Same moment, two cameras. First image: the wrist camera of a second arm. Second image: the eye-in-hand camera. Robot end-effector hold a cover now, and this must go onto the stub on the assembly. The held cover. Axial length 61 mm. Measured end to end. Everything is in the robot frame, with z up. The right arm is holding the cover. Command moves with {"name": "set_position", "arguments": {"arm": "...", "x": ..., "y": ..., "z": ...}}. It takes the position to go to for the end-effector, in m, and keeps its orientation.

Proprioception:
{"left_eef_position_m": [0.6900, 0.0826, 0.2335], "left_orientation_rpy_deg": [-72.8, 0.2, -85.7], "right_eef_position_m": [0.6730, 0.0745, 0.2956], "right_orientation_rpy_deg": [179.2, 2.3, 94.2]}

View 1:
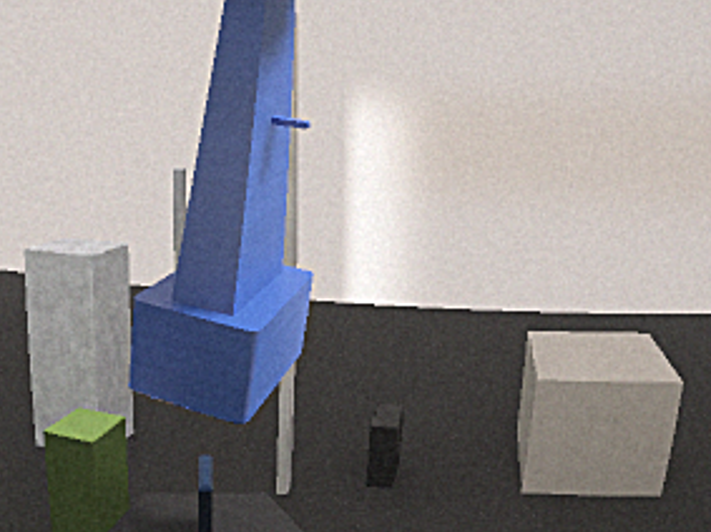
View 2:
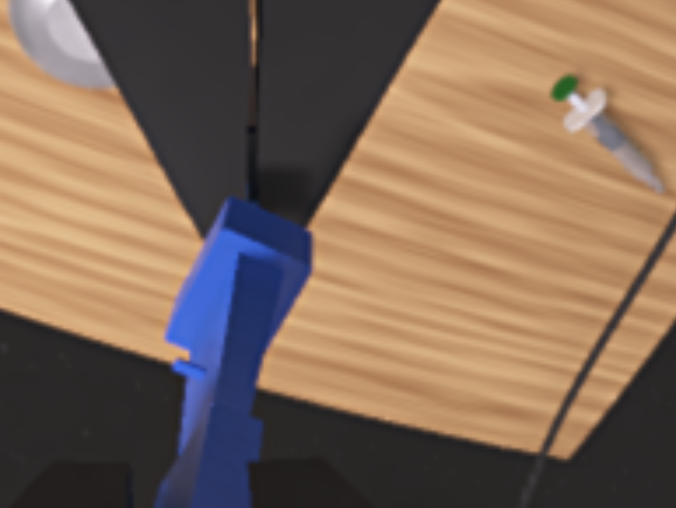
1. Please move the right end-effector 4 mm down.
{"name": "set_position", "arguments": {"arm": "right", "x": 0.6730, "y": 0.0745, "z": 0.2916}}
